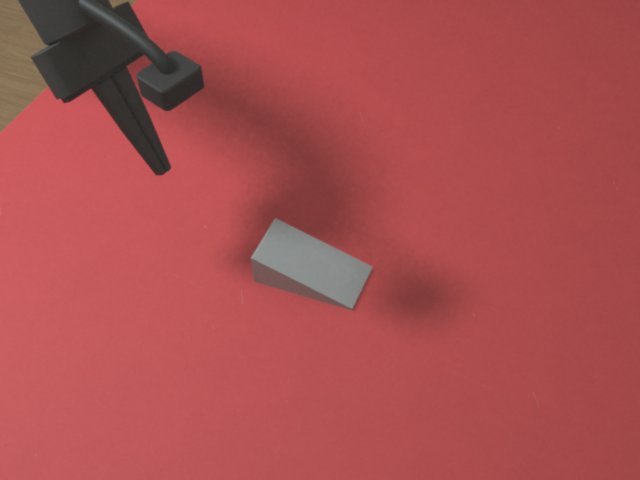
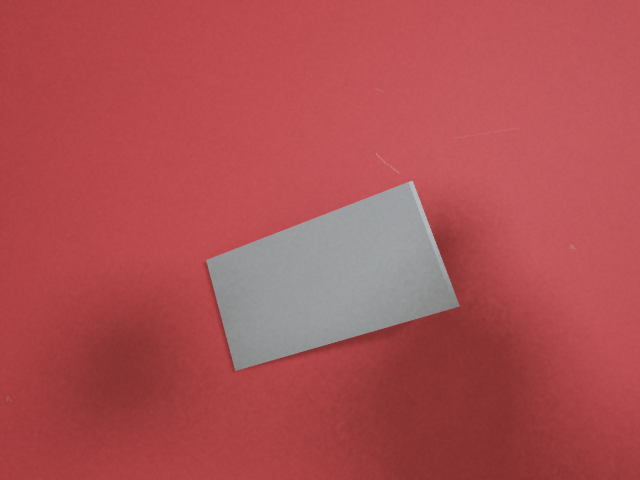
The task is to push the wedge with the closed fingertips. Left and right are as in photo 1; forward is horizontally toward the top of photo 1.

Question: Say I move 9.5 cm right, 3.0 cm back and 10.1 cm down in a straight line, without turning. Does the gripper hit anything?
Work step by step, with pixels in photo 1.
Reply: Path of the gripper's tip: [164, 172] to [268, 262]
Height above the table: 11.4 cm to 1.3 cm
After 12.3 cm, a finger hits the wedge at [260, 246].
Answer: Yes.
